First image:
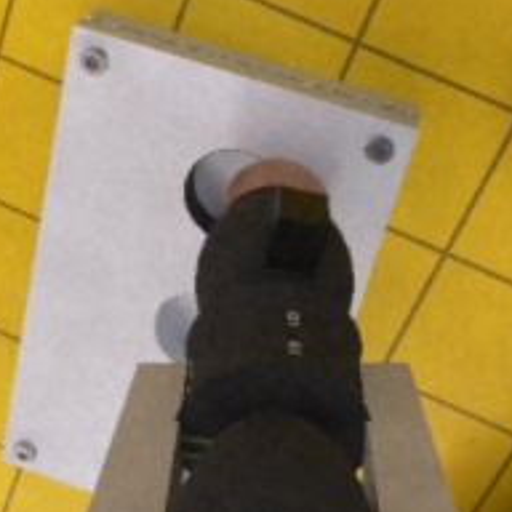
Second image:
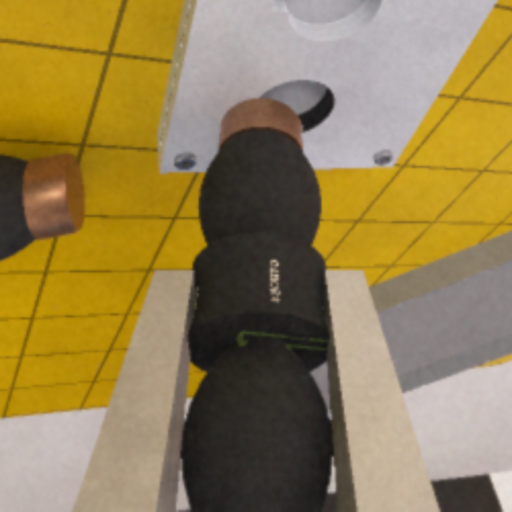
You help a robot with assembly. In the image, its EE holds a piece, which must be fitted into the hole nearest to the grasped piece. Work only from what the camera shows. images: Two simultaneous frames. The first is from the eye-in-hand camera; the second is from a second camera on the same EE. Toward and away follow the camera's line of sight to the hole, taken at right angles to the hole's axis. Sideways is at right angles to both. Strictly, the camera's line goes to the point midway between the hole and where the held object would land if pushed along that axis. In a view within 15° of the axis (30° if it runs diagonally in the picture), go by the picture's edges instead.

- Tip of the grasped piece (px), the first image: x=275, y=200
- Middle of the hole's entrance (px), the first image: x=235, y=198
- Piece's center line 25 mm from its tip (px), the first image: x=274, y=295
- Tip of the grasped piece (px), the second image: x=261, y=125
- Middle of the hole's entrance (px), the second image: x=293, y=109
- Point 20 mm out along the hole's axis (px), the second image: x=313, y=181
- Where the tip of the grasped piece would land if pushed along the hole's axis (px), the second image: x=259, y=118
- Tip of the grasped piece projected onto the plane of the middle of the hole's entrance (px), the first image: x=277, y=195
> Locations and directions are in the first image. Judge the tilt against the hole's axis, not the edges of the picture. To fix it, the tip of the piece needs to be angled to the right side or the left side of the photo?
It needs to be angled to the right side.
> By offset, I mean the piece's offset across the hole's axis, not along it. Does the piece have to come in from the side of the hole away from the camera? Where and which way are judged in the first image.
No
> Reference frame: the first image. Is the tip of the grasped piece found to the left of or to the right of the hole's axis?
Right
